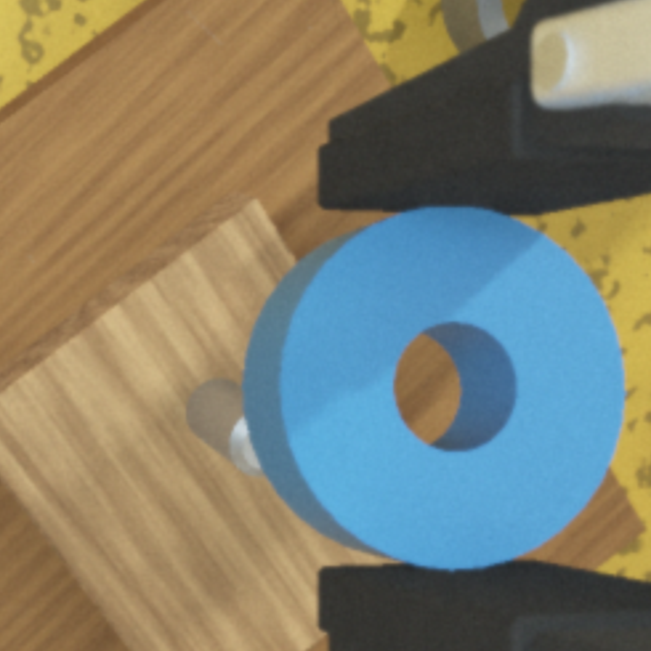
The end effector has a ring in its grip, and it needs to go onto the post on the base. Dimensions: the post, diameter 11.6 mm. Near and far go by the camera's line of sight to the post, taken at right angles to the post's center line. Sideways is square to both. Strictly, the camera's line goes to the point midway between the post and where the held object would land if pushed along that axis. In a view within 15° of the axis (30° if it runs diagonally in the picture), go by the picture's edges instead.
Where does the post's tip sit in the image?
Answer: [267, 445]
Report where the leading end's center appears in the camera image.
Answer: [403, 390]
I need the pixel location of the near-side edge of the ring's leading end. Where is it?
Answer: [260, 310]
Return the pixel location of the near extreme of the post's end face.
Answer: [247, 433]
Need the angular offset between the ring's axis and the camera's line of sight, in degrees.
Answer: 23.3
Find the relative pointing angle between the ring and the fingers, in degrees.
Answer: 6.3
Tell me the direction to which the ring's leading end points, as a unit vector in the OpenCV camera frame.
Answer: [-0.14, 0.03, 0.99]
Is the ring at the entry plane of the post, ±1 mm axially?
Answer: No
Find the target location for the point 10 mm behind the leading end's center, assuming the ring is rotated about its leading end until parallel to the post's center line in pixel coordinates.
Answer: [448, 412]
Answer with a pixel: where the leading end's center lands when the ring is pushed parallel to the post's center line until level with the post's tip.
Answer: [204, 290]
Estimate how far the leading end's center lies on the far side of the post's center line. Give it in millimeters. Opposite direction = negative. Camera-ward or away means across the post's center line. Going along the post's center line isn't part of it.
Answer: -23.4
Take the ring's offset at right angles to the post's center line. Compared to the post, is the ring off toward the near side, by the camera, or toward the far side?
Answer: Toward the near side, 23.4 mm.
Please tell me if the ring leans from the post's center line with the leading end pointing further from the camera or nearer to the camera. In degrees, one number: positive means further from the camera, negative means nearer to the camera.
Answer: 12.4
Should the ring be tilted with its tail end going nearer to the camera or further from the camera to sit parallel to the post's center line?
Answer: Further
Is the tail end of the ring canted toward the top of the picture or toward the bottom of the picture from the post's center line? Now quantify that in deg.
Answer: 10.7° up
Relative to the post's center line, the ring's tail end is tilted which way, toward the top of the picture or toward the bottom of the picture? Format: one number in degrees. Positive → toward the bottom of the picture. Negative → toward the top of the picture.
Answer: -10.7
